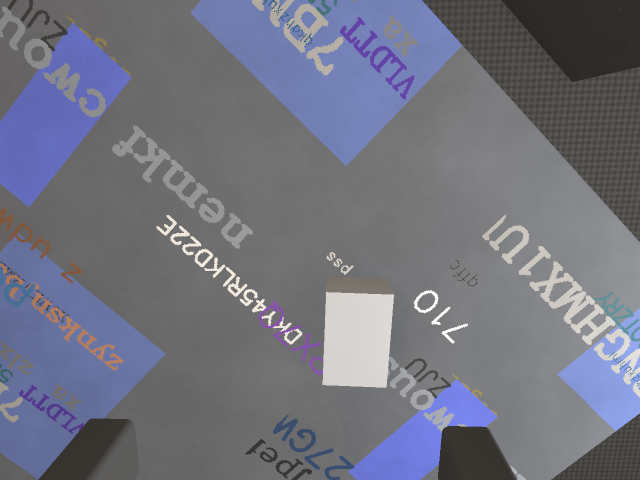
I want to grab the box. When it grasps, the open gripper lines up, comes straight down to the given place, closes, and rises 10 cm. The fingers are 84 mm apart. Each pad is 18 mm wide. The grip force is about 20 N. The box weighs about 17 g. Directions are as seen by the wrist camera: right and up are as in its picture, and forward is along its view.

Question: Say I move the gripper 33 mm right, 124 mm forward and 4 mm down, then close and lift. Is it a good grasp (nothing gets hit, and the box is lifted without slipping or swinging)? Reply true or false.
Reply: false

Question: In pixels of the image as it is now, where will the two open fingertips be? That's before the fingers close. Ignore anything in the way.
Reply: (288, 347) and (434, 350)

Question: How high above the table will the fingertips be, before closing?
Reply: 37 mm
